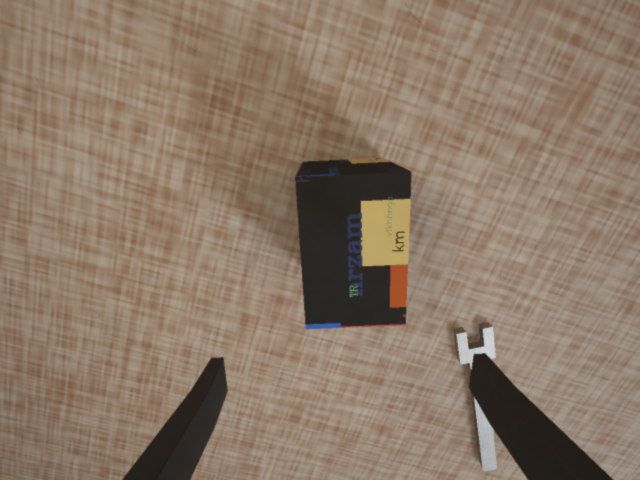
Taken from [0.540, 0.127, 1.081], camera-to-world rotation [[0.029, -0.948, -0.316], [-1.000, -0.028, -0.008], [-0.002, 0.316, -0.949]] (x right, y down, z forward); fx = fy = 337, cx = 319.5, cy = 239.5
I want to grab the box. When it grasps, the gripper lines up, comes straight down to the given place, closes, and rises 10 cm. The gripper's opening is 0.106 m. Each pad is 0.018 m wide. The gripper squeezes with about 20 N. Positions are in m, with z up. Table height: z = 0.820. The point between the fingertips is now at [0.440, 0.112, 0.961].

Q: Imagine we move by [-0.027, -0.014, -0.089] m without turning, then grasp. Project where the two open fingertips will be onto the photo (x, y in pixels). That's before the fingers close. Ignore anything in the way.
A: [281, 318] and [430, 316]

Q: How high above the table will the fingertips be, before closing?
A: 0.052 m

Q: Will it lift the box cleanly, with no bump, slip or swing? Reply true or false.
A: false

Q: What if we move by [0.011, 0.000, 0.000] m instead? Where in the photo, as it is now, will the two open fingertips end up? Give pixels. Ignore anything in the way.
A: [224, 353] and [475, 349]

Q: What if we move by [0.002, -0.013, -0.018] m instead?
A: [262, 347] and [483, 343]

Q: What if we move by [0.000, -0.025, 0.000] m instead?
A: [284, 376] and [529, 372]

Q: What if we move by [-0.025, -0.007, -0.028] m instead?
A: [255, 377] and [453, 374]

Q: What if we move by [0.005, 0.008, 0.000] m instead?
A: [207, 364] and [455, 360]

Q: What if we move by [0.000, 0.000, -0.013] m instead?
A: [233, 355] and [459, 352]

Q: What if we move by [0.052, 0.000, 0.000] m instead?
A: [217, 262] and [494, 257]

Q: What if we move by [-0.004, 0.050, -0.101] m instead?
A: [194, 279] and [341, 277]
